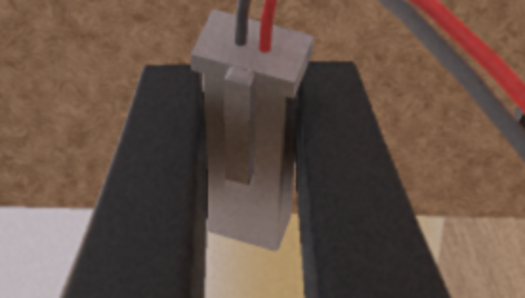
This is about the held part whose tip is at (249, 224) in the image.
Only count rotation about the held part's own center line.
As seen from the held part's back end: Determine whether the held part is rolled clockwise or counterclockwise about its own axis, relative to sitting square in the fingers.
Clockwise

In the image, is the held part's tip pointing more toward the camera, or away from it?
Away

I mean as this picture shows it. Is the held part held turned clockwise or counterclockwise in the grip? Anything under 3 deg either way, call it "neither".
Clockwise
